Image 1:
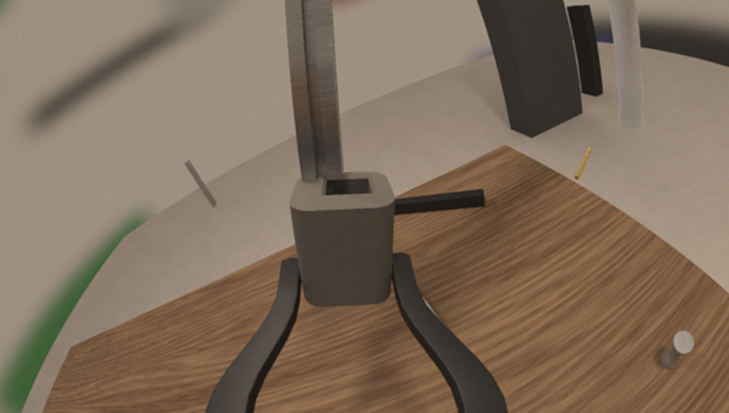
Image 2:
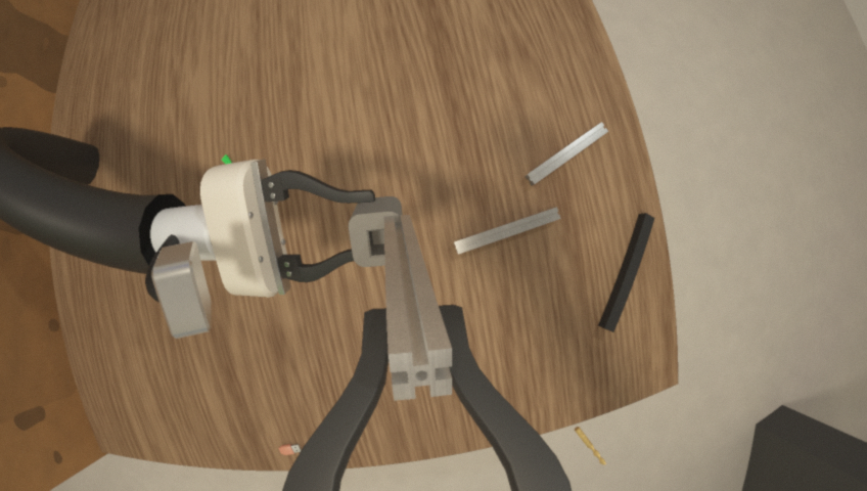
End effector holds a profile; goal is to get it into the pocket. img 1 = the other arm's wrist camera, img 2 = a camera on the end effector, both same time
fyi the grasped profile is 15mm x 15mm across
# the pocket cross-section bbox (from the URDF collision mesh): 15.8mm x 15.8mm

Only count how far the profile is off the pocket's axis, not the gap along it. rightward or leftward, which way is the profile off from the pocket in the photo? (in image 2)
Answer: rightward
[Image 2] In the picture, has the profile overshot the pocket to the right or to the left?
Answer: It has overshot to the right.
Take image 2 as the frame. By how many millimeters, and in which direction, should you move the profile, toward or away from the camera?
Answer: 10.5 mm away from the camera
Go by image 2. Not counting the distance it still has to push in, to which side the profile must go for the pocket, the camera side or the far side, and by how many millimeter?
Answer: To the far side, 10.5 mm.
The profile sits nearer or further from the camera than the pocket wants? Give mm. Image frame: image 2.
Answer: Nearer, 10.5 mm.
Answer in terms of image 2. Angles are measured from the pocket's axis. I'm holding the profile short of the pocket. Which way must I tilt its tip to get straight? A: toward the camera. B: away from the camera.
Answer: A
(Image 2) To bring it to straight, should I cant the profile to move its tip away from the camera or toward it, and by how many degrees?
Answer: Tip toward the camera, 3°
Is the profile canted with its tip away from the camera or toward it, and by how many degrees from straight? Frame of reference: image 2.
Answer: Tip away from the camera, 3°
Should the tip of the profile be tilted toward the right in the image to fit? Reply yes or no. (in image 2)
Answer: yes
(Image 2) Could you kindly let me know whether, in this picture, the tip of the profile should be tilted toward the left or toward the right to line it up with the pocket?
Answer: The tip should be tilted toward the right.
